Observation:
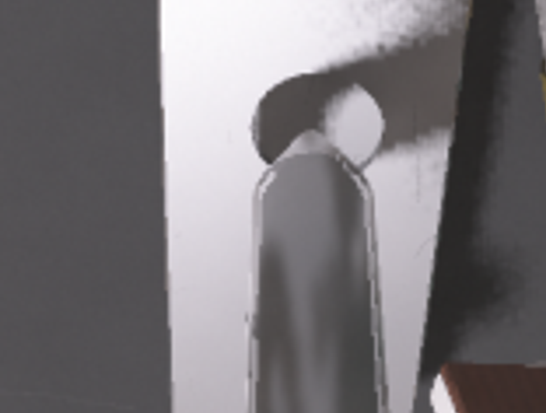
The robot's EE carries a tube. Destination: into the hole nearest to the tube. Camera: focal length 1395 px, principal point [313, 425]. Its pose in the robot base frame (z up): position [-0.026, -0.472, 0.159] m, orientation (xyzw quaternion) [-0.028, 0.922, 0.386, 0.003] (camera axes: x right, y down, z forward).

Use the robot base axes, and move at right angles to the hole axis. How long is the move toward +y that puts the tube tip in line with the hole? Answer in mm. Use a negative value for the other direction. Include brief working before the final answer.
Move to the right ≈ 0.6 mm, along [-1.00, -0.01, 0.00]
Move away from the viewer ≈ 0.8 mm, along [-0.01, 1.00, 0.00]
y: 0.6 × -0.01 + 0.8 × 1.0 = 0.8 mm
=> 0.8
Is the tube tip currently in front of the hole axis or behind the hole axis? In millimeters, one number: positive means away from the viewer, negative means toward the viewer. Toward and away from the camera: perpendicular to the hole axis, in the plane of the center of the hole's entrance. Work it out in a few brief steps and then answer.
Tip at [311, 142], hole at [317, 131]
Gap along the axis ≈ 3.9 mm
Pushed straight in, it lands at [312, 125]
Its miss has a component of 5.0 px toward the viewer
Scale that way ≈ 6.45 px/mm
Offset = 5.0 / 6.45 = 0.8 mm
=> -0.8
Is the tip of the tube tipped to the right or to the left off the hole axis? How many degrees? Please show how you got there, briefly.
Tip at [311, 142]
30 mm back along its center line: [314, 289]
If it were straight, that would be at [304, 290]
The difference has a component of 9.9 px to the right
At about 8.69 px/mm, that's 9.9 / 8.69 = 1.1 mm
Its back end leans asin(1.1 / 30) = 2° that way, so its tip points to the left
=> Left, 2°
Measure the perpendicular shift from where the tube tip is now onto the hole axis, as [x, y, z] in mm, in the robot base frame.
[-0.6, 0.8, 0.0]
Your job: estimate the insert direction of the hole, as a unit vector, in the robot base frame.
[0.00, 0.00, -1.00]
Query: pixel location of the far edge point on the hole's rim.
[314, 185]
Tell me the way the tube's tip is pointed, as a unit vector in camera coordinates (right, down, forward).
[-0.01, -0.71, 0.71]
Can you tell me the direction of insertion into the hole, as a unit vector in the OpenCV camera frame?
[0.03, -0.71, 0.70]
